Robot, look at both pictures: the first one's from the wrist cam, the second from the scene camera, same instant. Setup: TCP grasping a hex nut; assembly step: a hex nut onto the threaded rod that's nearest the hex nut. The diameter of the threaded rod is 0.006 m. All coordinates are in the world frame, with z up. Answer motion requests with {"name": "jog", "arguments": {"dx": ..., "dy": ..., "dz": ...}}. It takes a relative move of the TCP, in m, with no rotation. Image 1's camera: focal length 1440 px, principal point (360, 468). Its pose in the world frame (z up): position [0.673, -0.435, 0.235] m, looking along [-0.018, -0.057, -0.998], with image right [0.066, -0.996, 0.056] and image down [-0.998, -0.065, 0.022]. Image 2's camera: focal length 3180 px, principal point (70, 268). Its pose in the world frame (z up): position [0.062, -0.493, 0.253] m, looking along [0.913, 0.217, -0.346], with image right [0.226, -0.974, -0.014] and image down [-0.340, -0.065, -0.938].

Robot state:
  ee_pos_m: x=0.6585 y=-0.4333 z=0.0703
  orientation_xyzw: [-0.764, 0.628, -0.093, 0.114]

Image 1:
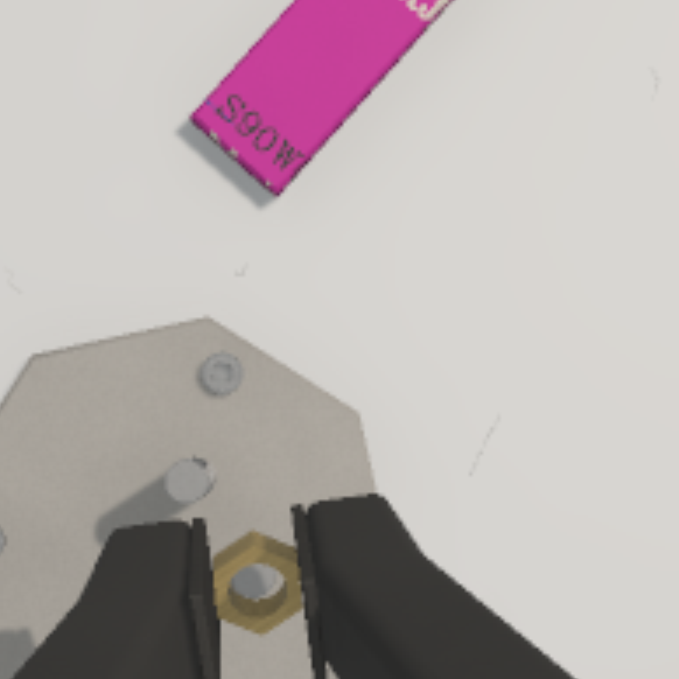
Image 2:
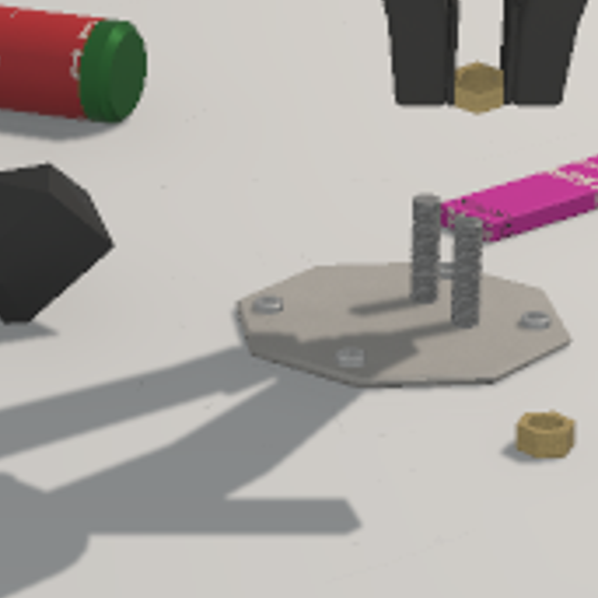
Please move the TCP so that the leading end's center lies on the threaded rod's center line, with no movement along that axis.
{"name": "jog", "arguments": {"dx": -0.0028, "dy": 0.0007, "dz": 0.0000}}
